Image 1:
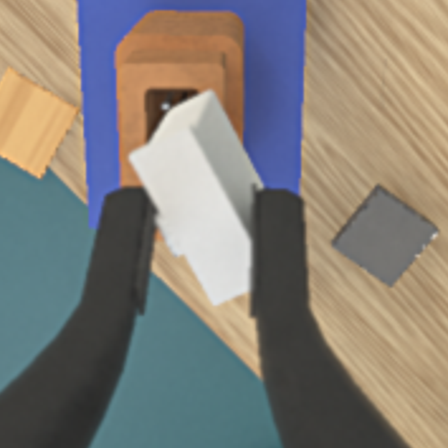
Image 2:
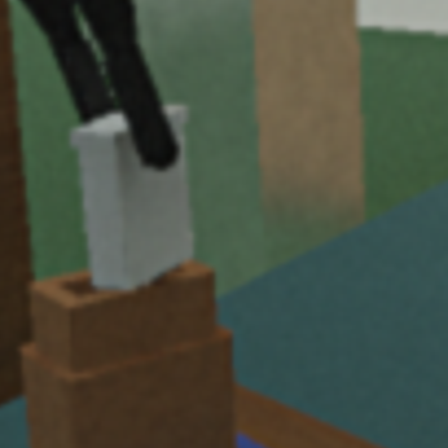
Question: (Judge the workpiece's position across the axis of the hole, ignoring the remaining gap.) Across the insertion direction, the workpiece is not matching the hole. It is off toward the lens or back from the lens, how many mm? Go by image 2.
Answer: Toward the lens, 5 mm.
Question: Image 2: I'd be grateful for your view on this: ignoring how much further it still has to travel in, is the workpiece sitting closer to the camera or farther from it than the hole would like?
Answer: closer
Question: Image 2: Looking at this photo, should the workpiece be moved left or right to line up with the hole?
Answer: It should be moved left.
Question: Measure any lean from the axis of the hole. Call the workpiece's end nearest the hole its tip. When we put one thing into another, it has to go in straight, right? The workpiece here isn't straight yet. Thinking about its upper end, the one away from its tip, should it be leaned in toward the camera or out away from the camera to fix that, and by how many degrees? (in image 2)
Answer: In toward the camera, 2.5 degrees.
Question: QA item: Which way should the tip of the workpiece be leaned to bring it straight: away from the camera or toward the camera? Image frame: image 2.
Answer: The tip should be leaned 2.5° away from the camera.
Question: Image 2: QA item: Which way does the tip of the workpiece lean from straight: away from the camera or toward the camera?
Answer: The tip leans 2.5° toward the camera.
